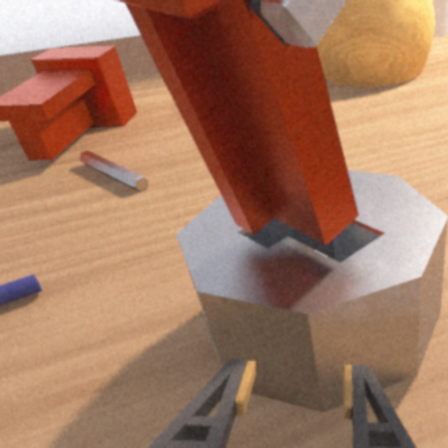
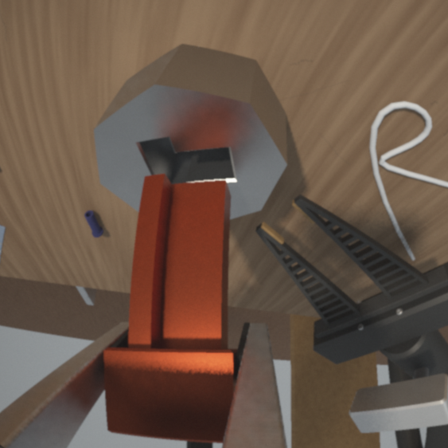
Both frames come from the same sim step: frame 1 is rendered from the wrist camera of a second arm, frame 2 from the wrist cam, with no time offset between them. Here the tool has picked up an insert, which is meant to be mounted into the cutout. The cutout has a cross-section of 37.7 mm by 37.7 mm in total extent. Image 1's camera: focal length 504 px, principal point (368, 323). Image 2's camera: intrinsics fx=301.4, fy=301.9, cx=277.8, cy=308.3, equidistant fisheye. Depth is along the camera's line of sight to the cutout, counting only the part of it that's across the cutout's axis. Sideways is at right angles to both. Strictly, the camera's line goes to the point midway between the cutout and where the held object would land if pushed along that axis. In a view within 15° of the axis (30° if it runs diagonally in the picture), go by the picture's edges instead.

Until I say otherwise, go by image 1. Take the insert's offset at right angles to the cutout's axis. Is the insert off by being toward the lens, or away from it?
Toward the lens, 4.5 mm.

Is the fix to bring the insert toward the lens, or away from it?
Away from the lens, 4.5 mm.

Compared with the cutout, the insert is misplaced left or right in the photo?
Left

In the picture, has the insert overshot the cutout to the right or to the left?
It has overshot to the left.

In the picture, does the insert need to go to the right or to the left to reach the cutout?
It needs to go to the right.

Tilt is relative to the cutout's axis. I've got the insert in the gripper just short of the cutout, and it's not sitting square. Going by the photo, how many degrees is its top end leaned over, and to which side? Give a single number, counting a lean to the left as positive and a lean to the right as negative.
9.3°

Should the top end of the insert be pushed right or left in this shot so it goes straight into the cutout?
Right.

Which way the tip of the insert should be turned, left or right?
It should be turned to the left.

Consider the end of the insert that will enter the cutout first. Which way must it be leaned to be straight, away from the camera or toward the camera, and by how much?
Toward the camera, 8.6°
